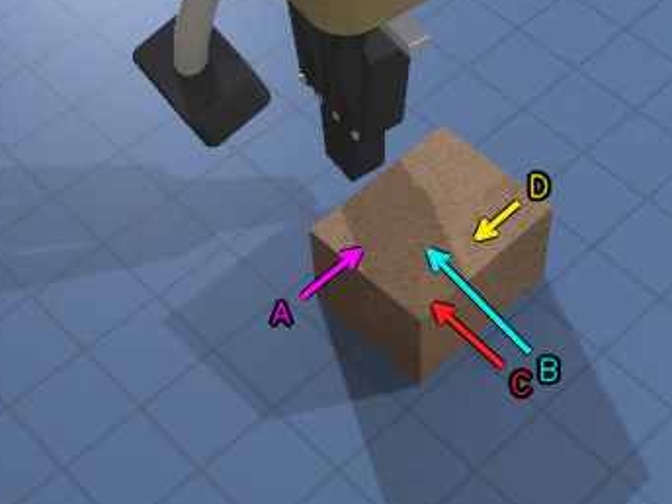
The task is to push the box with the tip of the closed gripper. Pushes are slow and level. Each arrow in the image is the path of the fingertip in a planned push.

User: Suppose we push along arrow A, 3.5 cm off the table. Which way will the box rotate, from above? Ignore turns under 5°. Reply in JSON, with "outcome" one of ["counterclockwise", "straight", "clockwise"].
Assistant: {"outcome": "clockwise"}

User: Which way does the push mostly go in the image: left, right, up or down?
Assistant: right

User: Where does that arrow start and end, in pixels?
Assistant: From (304, 295) to (358, 251)
